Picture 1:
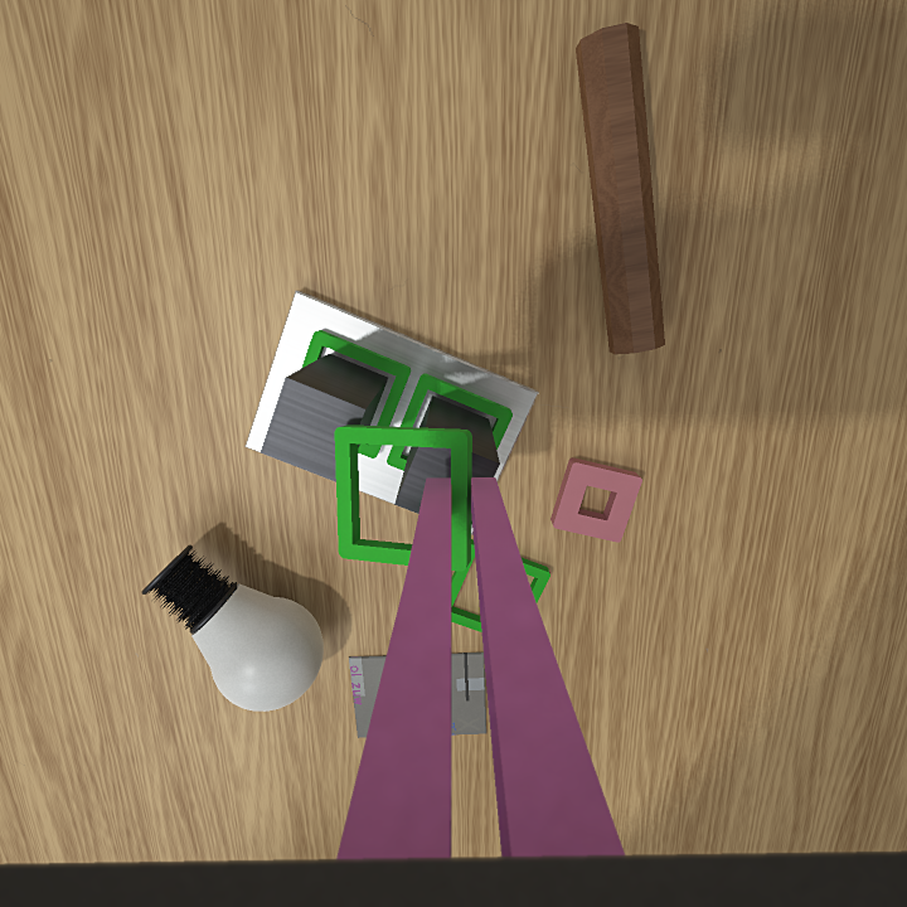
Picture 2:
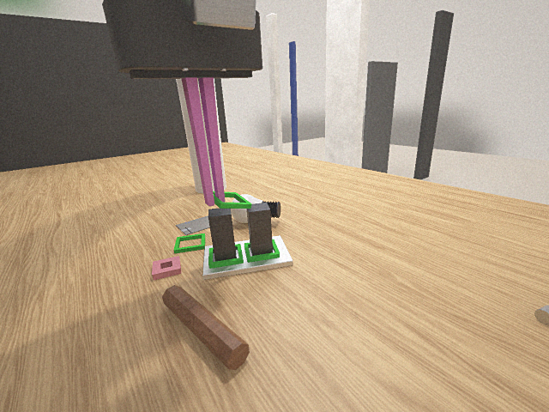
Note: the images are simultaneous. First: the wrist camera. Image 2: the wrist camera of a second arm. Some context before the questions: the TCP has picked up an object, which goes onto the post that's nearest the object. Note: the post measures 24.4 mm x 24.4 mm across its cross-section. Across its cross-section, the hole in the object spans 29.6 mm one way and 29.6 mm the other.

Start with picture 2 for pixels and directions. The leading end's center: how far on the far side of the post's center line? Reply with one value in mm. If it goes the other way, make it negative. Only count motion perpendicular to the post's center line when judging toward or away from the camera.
4.1
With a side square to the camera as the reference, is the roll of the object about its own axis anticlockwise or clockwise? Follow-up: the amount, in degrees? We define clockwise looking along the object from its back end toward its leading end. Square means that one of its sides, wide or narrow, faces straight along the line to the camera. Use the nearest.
anticlockwise, 30 degrees
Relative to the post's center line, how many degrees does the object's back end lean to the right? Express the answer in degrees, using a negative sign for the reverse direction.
17
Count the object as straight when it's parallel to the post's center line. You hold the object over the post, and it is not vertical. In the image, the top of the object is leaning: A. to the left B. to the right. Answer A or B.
B
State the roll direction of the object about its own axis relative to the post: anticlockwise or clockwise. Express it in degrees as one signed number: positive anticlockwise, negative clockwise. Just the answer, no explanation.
24
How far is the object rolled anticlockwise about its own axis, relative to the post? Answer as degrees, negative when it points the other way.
24
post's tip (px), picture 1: (446, 484)
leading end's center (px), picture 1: (406, 494)
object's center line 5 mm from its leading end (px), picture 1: (400, 498)
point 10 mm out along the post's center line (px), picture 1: (446, 496)
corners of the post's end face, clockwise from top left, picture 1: (424, 433), (500, 463), (468, 533), (394, 504)
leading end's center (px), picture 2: (228, 202)
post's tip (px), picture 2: (219, 211)
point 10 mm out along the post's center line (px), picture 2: (218, 203)
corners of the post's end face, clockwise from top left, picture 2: (208, 209), (230, 206), (231, 214), (208, 217)
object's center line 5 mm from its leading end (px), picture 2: (229, 197)
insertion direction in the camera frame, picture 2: [0.05, 0.93, 0.37]
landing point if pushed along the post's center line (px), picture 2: (229, 209)
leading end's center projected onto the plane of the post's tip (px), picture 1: (408, 483)
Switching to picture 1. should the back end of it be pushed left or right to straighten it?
right
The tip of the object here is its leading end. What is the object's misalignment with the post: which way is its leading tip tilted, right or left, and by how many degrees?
Right, 17 degrees
